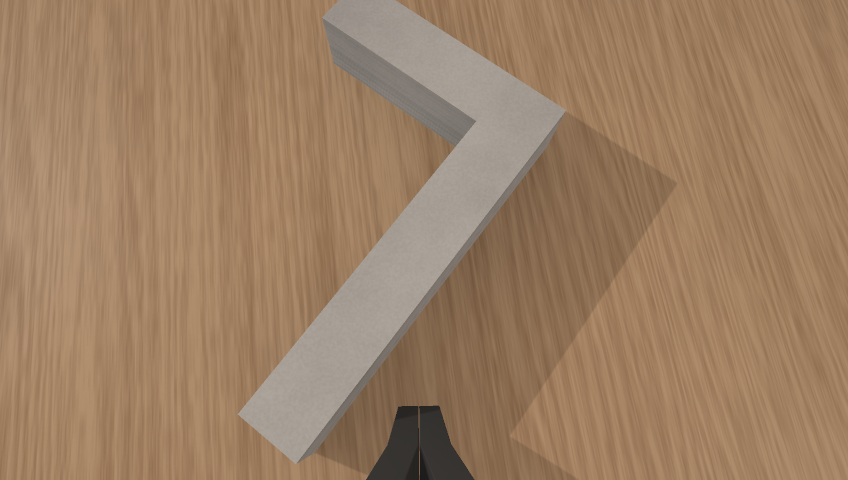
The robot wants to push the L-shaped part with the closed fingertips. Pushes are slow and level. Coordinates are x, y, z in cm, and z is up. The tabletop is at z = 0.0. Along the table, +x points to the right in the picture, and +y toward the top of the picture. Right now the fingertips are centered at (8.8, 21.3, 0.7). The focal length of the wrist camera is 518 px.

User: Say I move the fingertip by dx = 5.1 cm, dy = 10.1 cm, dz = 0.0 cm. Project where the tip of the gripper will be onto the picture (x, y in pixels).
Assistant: (573, 100)

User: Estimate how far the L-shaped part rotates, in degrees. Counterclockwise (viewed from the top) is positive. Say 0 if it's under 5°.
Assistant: 0

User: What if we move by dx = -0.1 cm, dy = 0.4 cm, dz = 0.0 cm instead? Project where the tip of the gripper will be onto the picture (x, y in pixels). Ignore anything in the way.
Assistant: (415, 407)
